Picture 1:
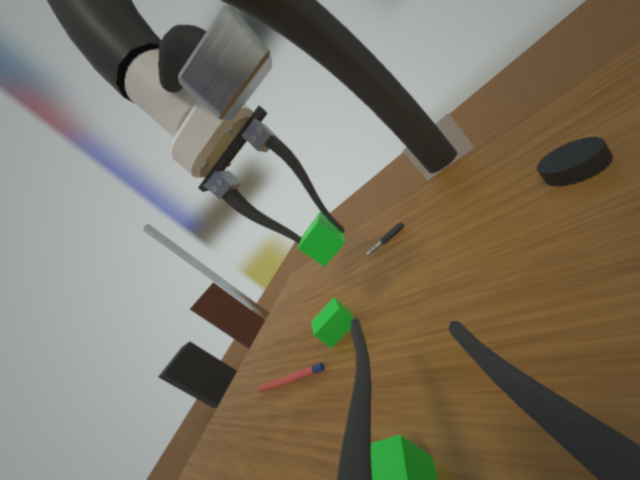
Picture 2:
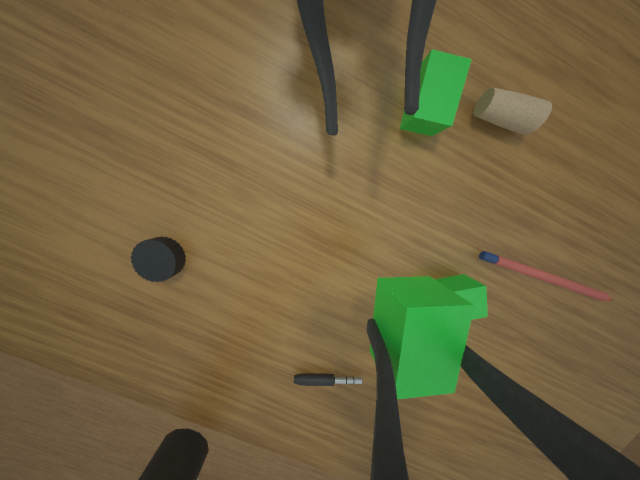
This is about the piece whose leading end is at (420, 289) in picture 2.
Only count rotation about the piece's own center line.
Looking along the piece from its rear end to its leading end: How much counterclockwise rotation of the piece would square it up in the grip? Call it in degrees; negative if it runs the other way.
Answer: 8
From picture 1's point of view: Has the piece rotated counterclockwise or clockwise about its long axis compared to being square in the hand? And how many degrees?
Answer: counterclockwise, 8°
